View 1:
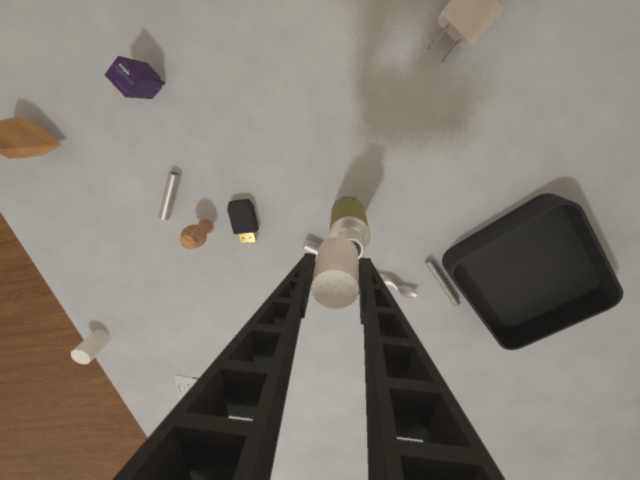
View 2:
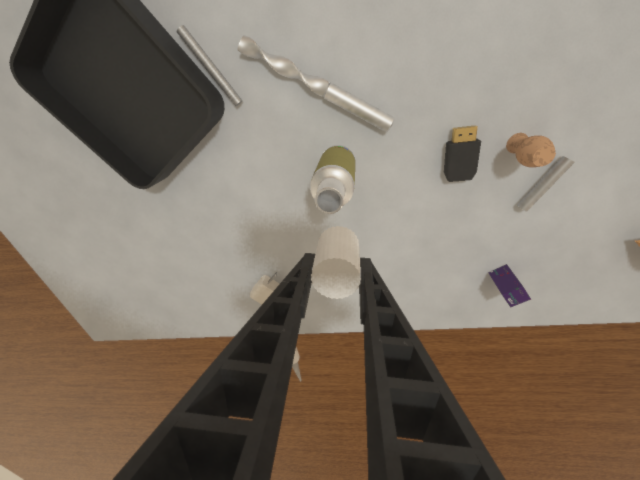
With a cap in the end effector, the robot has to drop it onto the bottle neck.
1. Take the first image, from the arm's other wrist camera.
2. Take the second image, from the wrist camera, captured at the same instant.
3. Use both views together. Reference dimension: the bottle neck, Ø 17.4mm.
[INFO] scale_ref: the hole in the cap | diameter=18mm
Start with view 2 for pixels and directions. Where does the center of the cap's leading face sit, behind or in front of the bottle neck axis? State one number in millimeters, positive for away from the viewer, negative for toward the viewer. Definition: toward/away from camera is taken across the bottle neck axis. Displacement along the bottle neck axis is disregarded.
+10.6

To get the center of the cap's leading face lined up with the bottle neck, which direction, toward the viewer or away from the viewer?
Toward

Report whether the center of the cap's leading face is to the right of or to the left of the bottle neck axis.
Right

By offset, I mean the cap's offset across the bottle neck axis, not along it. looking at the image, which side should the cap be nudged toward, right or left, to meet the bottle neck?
left

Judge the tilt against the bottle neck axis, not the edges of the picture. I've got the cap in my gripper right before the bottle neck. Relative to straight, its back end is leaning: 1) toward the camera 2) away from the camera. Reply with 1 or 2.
1

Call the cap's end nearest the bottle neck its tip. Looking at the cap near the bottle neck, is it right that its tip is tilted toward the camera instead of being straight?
No
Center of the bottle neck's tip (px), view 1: [350, 250]
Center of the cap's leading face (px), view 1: [337, 254]
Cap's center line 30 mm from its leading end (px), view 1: [335, 288]
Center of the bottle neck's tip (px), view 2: [328, 201]
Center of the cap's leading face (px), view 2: [338, 244]
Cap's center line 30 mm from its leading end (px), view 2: [335, 277]
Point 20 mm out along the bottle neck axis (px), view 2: [325, 216]
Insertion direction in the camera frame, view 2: [0.12, -0.52, 0.85]
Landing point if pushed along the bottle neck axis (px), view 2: [341, 219]
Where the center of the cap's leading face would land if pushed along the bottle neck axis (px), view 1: [338, 233]

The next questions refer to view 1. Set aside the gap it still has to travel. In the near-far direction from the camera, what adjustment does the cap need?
Move it farther from the camera.
